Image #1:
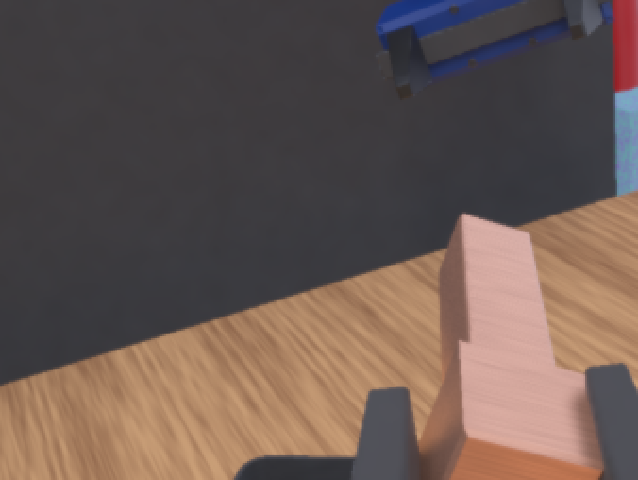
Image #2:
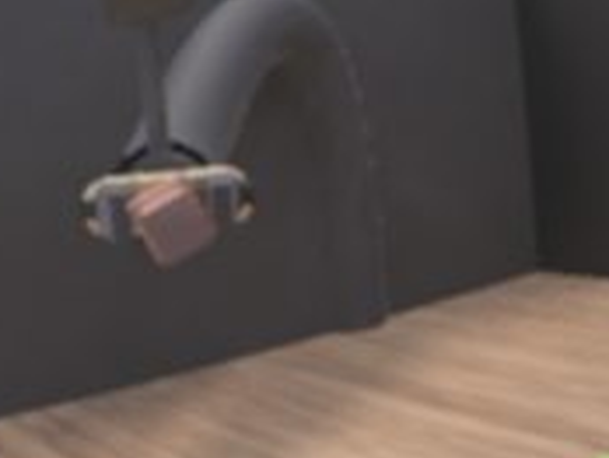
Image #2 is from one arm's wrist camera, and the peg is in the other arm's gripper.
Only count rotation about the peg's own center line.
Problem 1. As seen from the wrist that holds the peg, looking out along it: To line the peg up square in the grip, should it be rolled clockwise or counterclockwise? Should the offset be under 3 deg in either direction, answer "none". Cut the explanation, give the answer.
counterclockwise
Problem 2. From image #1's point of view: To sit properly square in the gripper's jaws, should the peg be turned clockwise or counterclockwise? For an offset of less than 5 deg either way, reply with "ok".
counterclockwise
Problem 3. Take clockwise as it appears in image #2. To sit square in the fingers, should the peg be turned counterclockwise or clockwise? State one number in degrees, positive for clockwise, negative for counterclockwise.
25
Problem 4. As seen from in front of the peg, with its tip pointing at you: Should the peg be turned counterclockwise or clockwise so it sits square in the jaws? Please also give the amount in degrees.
clockwise, 25 deg
